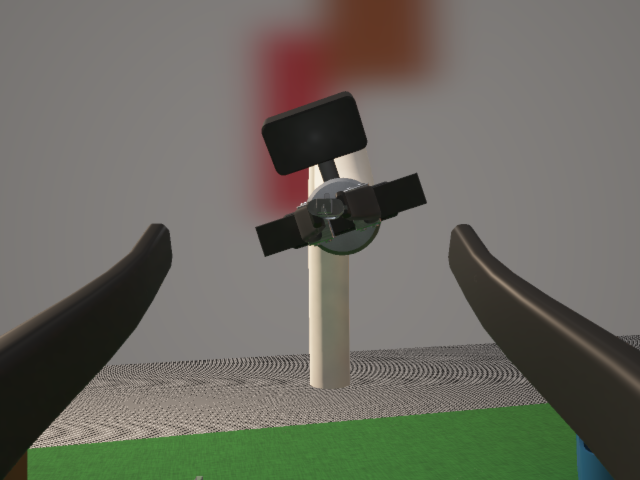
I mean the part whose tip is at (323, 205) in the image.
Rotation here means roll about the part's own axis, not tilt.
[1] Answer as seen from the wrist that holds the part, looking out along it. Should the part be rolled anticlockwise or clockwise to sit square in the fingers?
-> Clockwise
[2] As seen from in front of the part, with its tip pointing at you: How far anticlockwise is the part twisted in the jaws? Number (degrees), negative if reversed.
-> -17
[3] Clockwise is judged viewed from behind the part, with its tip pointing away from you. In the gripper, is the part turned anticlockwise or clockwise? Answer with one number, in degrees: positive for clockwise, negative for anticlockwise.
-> -17
